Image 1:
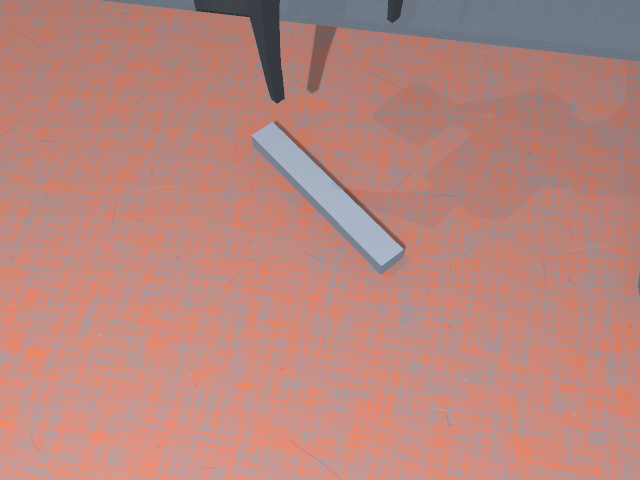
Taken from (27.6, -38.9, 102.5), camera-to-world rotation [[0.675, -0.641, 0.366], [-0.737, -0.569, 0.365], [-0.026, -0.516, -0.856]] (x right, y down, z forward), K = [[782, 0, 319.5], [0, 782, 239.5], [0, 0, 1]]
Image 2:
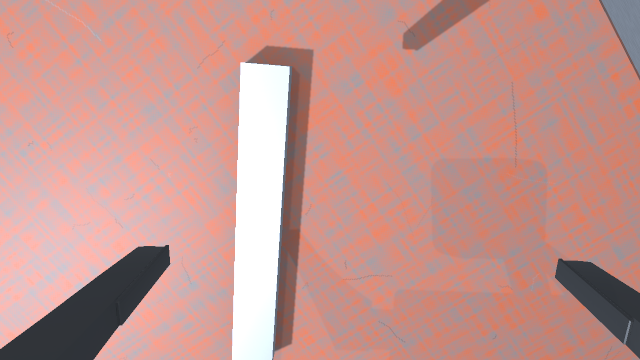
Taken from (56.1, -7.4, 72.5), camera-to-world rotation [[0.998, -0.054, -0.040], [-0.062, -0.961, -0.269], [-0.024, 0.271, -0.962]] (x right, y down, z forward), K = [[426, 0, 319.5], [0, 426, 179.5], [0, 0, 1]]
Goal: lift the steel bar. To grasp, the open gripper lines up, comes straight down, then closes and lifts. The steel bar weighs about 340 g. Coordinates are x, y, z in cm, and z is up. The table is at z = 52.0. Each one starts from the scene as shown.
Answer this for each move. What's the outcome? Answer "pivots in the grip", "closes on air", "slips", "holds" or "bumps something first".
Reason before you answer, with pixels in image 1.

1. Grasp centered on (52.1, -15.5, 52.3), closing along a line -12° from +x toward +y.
Open fingertips: (272, 234) and (380, 168)
Their height above the table: 0.3 cm
Way in: clear.
The fingers overlap it by 1.0 cm from their tips.
Width at the pads: 2.1 cm
Once gripped, the pads press on it head-on.
Weight: about 340 g
Center of mass: (323, 194), 0.4 cm horizontally from the middle of where it's gripped
The pads can hold that.
Answer: holds

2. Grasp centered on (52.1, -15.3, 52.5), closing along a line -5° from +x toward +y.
Open fingertips: (274, 235) and (372, 159)
Their height above the table: 0.5 cm
Way in: clear.
The fingers overlap it by 0.8 cm from their tips.
Width at the pads: 2.1 cm
Once gripped, the pads press on it head-on.
Weight: about 340 g
Center of mass: (323, 194), 0.1 cm horizontally from the middle of where it's gripped
The pads can hold that.
Answer: holds

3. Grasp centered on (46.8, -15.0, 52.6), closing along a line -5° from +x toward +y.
Open fingertips: (221, 280) and (325, 199)
Their height above the table: 0.6 cm
Way in: a finger hits the steel bar at (323, 192).
Answer: bumps something first
